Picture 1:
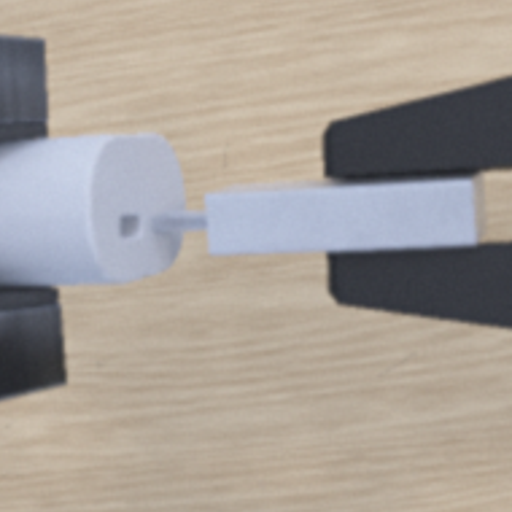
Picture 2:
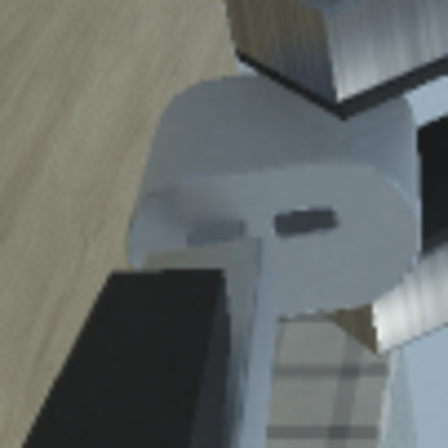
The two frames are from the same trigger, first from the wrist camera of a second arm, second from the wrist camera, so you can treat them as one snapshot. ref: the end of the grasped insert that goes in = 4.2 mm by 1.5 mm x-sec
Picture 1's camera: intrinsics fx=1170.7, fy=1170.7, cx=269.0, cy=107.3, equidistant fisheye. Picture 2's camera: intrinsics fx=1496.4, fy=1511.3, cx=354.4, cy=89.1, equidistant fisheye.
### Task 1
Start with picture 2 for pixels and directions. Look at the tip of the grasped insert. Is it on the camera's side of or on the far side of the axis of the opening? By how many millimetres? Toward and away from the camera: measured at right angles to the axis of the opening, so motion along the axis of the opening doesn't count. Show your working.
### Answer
Picture 2: tip at [220, 232], opening at [304, 222]
Picture 1: tip at [160, 221], opening at [131, 226]
Let g be the gap along the axis, d the offset away from picture 2's camera, and s the offset to the right in picture 2
s ≈ -5.9 mm
In picture 2 it looks 1.2 mm out along the axis: 0.52 g + 0.85 d + 0.05 s = 1.2
In picture 1 it looks 2.6 mm out along the axis: 0.92 g + 0.09 d - 0.39 s = 2.6
Solving: g = 0.2 mm, d = 1.7 mm
So: 1.7 mm to the far side
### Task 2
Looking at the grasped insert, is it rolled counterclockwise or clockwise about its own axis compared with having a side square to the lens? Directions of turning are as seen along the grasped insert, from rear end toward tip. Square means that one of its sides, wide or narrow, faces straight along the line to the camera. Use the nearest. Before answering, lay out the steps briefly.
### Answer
Across its tip, its midline runs from [191, 237] to [248, 228]
Square to the camera, that would run from [191, 227] to [249, 237]
So it's rolled about 22° counterclockwise
So: Counterclockwise
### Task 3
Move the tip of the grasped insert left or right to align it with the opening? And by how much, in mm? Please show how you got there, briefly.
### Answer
Tip at [220, 232], opening at [304, 222]
Gap along the axis ≈ 0.2 mm
Pushed straight in, it lands at [220, 231]
Its miss has a component of 82.2 px left
Scale that way ≈ 13.96 px/mm
Offset = 82.2 / 13.96 = 5.9 mm
So: 5.9 mm right
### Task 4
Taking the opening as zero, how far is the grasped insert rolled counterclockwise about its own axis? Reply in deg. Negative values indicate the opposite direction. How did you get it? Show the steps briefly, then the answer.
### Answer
Across its tip, its midline runs from [191, 237] to [248, 228]
Matched to the opening, that would run from [191, 235] to [249, 229]
So it's rolled about 3° counterclockwise
So: 3
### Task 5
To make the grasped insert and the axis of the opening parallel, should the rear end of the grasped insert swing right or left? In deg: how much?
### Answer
0°
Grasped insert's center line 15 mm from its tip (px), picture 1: [321, 214]
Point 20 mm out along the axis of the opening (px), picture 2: [290, 395]
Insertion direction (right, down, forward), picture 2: [0.01, -0.44, 0.90]
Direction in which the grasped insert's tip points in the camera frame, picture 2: [0.01, -0.44, 0.90]
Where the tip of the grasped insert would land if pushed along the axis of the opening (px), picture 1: [158, 221]
